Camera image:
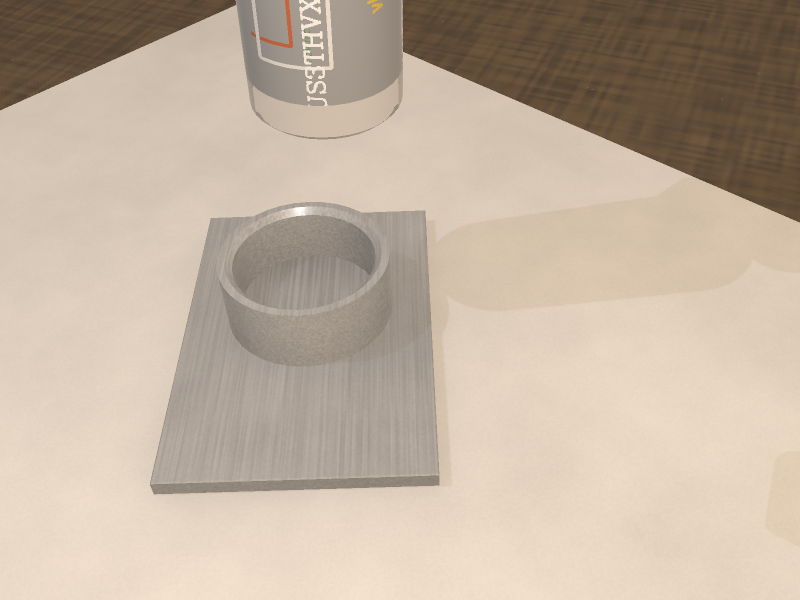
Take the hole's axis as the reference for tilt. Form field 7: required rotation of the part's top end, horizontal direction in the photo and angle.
Left, 2°
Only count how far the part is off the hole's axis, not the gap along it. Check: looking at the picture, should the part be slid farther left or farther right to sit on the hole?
Farther left
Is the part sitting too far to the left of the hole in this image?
No
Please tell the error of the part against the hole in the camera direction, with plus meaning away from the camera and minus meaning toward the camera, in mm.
+14.0 mm
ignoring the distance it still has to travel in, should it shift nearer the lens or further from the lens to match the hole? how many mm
nearer the lens, 14.0 mm
